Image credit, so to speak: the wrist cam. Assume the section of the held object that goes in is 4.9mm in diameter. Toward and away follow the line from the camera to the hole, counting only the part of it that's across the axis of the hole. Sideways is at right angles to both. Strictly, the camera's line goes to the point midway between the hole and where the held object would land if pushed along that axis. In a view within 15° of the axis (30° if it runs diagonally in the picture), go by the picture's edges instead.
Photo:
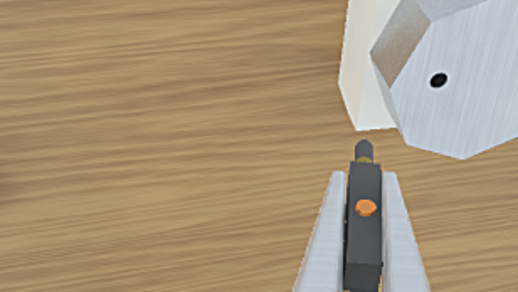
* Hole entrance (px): [438, 80]
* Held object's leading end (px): [364, 143]
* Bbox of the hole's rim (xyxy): [430, 72, 447, 88]
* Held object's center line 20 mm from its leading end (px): [363, 196]
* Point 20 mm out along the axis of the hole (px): [468, 123]
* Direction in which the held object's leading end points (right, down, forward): [0.00, -0.56, 0.83]
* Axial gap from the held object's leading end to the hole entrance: 12 mm
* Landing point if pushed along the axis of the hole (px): [352, 117]
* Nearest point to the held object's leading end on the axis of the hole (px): [455, 104]

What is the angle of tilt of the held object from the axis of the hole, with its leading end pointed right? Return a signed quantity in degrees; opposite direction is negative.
+15.3

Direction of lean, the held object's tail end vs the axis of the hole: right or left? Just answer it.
Left

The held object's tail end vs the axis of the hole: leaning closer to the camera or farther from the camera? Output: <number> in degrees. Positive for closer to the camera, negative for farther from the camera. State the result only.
+8.7

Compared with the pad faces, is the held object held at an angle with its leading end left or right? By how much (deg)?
0.0°
